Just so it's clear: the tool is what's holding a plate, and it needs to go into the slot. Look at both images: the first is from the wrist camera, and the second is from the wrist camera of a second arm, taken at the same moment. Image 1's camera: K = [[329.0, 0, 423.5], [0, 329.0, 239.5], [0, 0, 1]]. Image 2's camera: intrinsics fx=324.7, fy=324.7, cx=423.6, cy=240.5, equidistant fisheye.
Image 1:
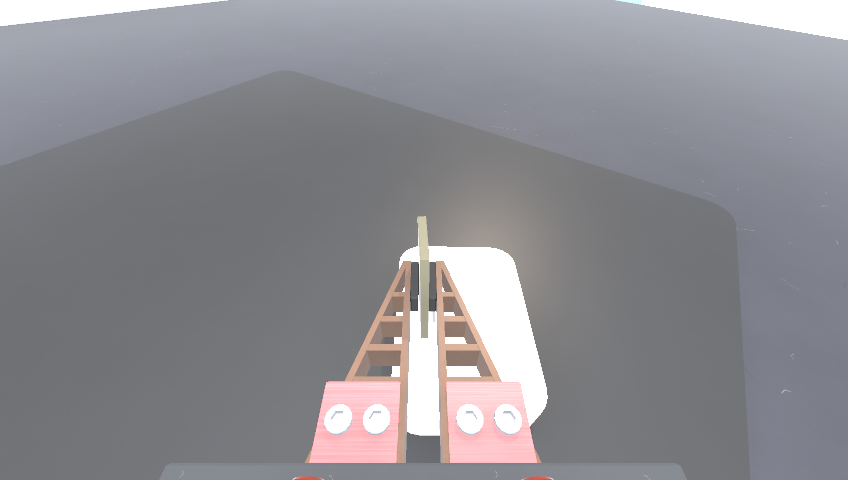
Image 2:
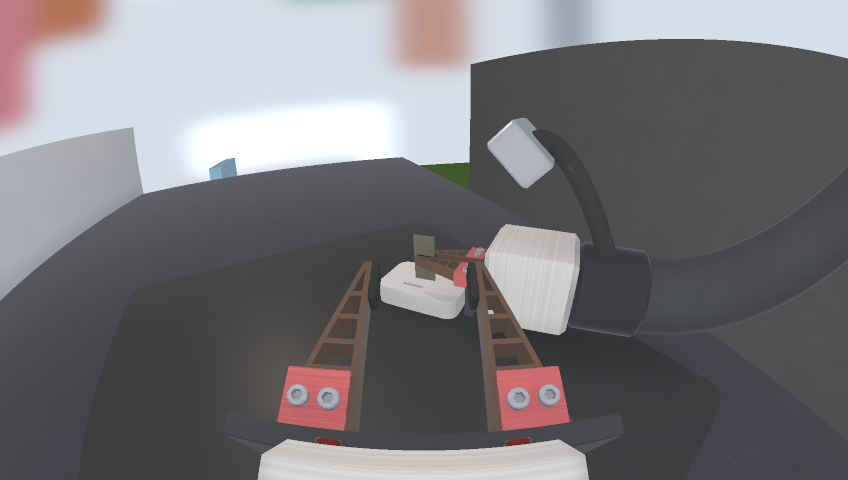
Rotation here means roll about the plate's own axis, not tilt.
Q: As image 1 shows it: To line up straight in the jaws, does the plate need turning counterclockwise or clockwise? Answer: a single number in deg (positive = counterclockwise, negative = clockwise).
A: -3
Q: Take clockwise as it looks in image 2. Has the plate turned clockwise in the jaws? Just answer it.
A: no
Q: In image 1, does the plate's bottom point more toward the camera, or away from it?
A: away
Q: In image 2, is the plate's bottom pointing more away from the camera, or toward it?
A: away
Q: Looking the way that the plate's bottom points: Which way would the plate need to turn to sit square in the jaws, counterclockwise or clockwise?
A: clockwise
